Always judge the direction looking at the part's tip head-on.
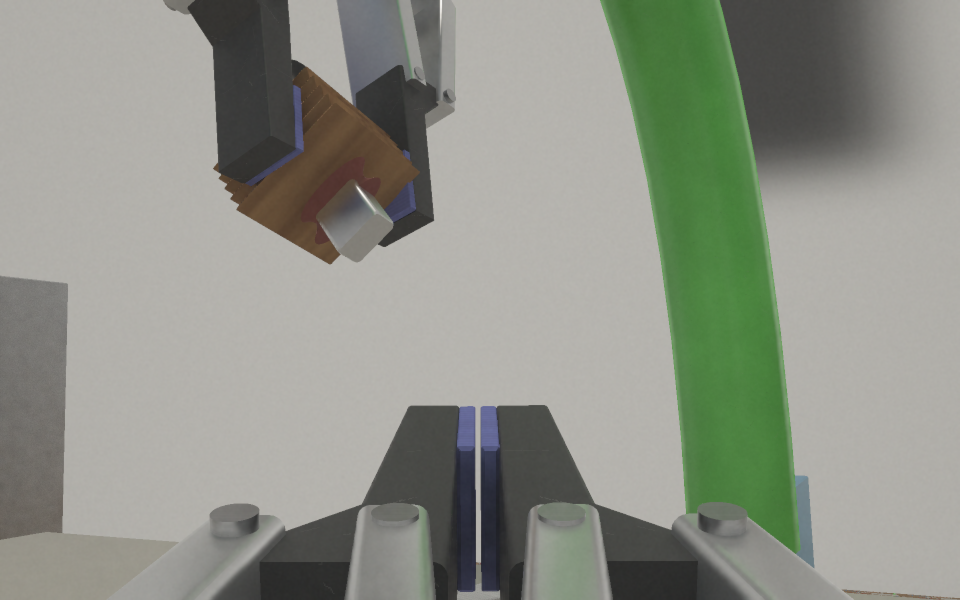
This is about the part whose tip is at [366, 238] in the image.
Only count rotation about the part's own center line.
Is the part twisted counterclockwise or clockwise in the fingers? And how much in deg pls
Clockwise, 8 deg
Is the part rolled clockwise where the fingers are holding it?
Yes
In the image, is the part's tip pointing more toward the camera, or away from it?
Toward
